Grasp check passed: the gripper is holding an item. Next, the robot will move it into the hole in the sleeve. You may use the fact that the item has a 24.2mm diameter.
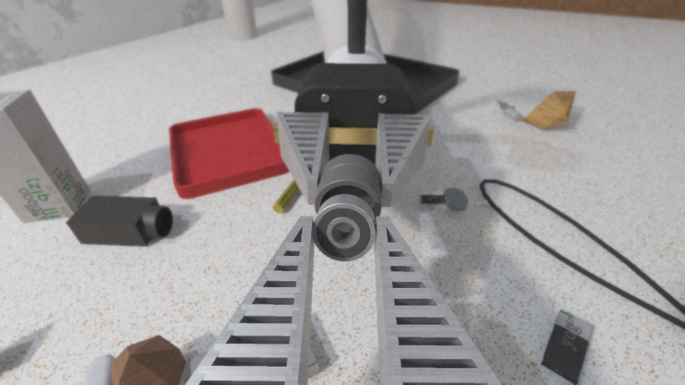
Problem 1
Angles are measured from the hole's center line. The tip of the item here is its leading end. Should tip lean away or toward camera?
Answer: toward

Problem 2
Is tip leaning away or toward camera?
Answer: away

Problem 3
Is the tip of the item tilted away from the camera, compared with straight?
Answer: Yes

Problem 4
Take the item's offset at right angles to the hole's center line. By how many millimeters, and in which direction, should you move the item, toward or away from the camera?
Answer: 2.0 mm away from the camera

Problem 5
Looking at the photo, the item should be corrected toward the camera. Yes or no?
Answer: No

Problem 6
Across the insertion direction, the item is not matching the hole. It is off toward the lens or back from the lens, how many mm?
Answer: Toward the lens, 2.0 mm.
